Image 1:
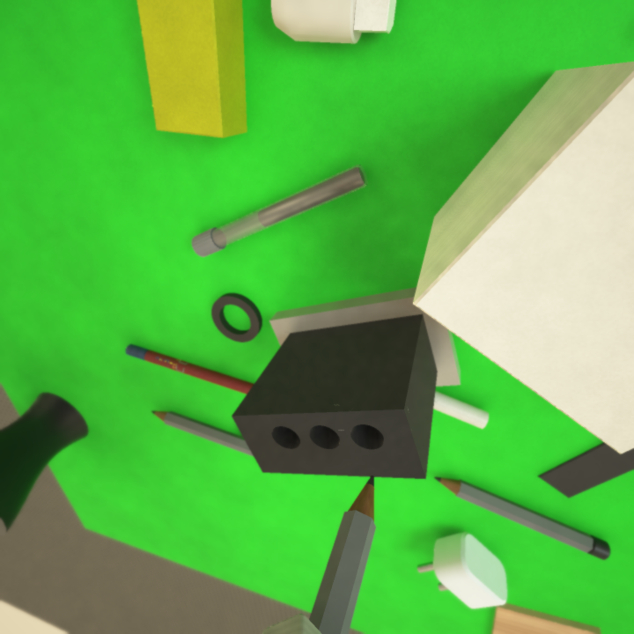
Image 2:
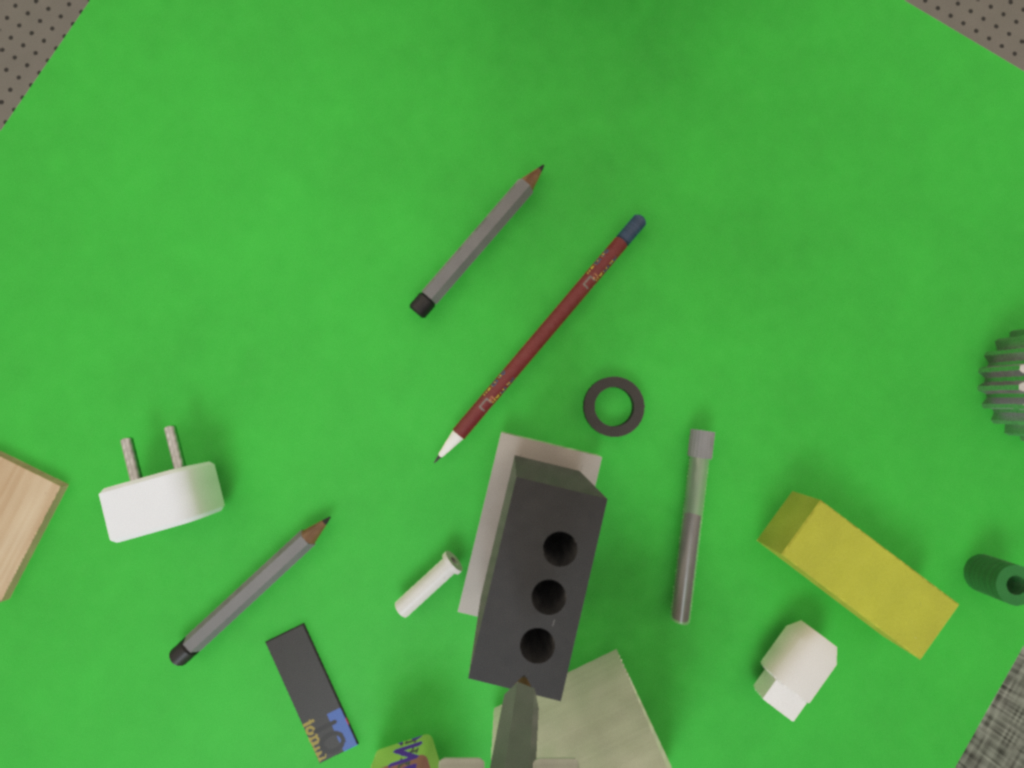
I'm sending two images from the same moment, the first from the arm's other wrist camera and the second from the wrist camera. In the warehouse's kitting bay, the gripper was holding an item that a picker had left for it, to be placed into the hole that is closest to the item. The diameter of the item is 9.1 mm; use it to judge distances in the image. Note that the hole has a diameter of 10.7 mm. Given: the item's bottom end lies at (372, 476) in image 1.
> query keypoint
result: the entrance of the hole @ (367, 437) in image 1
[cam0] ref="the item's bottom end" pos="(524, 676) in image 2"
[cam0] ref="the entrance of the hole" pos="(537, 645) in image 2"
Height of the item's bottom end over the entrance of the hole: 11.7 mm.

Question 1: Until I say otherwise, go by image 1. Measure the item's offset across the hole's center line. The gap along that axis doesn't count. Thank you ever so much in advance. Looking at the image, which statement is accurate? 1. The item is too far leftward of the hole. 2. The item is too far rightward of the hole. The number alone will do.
2

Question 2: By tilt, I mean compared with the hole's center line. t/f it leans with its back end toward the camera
false

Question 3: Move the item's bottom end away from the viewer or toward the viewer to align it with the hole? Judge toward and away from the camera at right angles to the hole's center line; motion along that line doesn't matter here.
toward

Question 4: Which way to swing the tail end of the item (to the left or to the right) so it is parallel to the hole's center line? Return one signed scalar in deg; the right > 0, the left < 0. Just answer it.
2

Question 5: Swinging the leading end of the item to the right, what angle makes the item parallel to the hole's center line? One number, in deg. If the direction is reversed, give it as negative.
-2
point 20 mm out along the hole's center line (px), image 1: (351, 491)
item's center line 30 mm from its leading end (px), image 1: (339, 590)
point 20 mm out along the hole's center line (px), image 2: (542, 687)
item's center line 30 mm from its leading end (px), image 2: (516, 744)
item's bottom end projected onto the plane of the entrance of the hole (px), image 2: (523, 653)
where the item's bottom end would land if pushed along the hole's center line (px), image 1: (380, 445)
